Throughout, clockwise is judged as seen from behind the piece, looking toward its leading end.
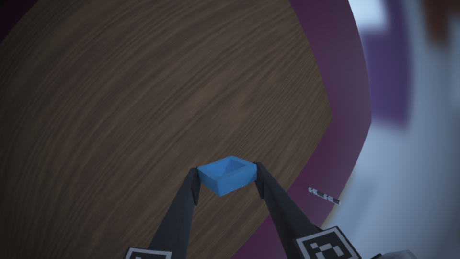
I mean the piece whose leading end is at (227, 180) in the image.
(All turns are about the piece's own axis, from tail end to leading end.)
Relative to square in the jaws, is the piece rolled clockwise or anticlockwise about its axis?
anticlockwise
